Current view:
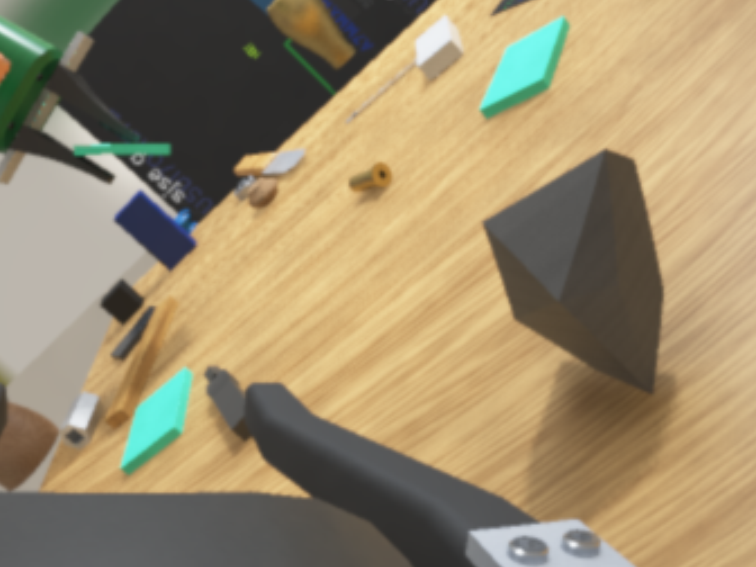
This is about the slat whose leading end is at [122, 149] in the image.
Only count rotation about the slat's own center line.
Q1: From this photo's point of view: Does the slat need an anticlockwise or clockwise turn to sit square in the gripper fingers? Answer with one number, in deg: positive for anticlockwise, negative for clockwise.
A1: -32.0
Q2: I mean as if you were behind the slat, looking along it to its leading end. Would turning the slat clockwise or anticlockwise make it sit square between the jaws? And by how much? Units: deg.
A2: anticlockwise, 32.0°
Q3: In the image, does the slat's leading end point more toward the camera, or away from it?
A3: toward
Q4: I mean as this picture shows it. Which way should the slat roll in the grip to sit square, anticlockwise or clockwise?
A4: clockwise
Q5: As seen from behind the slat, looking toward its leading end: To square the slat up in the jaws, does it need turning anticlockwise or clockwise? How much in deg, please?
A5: anticlockwise, 32.0°
